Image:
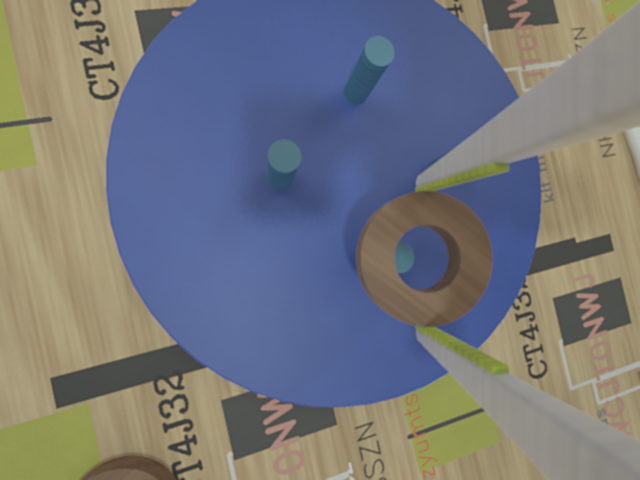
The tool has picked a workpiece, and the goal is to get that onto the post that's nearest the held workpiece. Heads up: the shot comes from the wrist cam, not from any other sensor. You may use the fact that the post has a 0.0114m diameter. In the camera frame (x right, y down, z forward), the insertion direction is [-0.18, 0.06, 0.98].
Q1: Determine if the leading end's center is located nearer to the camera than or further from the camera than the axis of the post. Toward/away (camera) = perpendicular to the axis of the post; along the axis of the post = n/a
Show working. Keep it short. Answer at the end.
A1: Leading end at [417, 257], post at [399, 257]
Gap along the axis ≈ 4.0 mm
Pushed straight on, it lands at [412, 257]
Its miss has a component of 12.9 px further from the camera
Scale that way ≈ 2.61 px/mm
Offset = 12.9 / 2.61 = 4.9 mm
Answer: Further

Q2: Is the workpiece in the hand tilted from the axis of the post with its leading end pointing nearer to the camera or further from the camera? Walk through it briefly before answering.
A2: Leading end at [417, 257]
10 mm back along its center line: [430, 258]
If it were straight, that would be at [433, 257]
The difference has a component of 3.0 px nearer to the camera
At about 2.92 px/mm, that's 3.0 / 2.92 = 1.0 mm
Its back end leans asin(1.0 / 10) = 6° that way, so its leading end points further from the camera
Answer: Further

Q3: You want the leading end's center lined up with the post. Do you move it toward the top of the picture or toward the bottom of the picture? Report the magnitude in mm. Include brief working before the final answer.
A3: Leading end at [417, 257], post at [399, 257]
Gap along the axis ≈ 4.0 mm
Pushed straight on, it lands at [412, 257]
Its miss has a component of 0.0 px toward the bottom of the picture
Scale that way ≈ 2.8 px/mm
Offset = 0.0 / 2.8 = 0.0 mm
Answer: 0.0 mm
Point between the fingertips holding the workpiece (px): [420, 257]
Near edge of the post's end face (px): [384, 256]
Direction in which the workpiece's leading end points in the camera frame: [-0.08, 0.03, 1.00]
